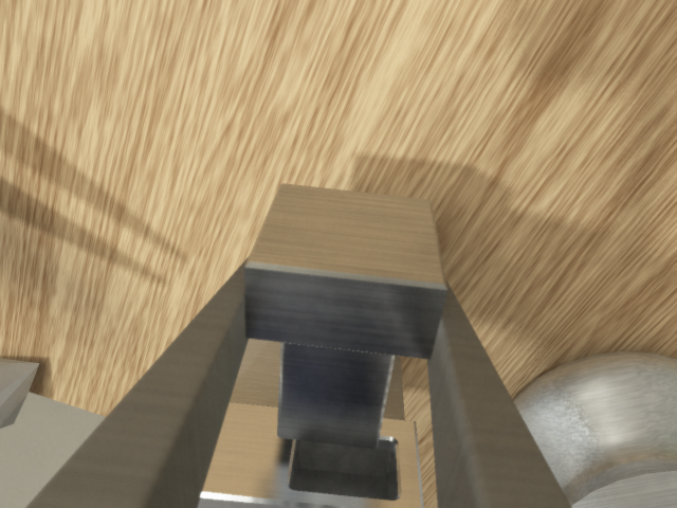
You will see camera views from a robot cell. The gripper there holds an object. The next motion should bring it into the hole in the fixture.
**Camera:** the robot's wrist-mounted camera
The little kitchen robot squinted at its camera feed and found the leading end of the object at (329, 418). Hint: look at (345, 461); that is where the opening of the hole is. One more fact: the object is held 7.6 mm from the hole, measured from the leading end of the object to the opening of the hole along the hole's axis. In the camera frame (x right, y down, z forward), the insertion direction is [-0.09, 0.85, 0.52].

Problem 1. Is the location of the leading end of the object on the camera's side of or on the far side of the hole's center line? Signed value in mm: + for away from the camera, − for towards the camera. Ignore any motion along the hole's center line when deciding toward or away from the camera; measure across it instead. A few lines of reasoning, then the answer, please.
Tip at (329, 418), hole at (345, 461)
Gap along the axis ≈ 7.6 mm
Pushed straight in, it lands at (328, 432)
Its miss has a component of 27.0 px away from the camera
Scale that way ≈ 2.34 px/mm
Offset = 27.0 / 2.34 = 11.5 mm
Final answer: 11.5
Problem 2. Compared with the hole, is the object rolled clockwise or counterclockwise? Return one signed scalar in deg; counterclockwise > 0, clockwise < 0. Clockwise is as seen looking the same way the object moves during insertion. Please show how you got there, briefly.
Across its tip, its midline runs from (281, 412) to (378, 423)
Matched to the hole, that would run from (281, 413) to (378, 423)
So it's rolled about 1° clockwise
Final answer: -1
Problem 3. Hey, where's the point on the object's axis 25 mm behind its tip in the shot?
(335, 367)
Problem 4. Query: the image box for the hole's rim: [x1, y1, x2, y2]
[288, 429, 398, 498]
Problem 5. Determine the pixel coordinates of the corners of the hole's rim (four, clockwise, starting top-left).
(297, 429), (395, 439), (398, 498), (288, 487)
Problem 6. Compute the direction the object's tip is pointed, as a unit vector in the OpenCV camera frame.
[-0.09, 0.85, 0.52]
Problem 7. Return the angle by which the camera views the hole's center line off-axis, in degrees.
36
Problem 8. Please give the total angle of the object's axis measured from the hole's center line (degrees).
0
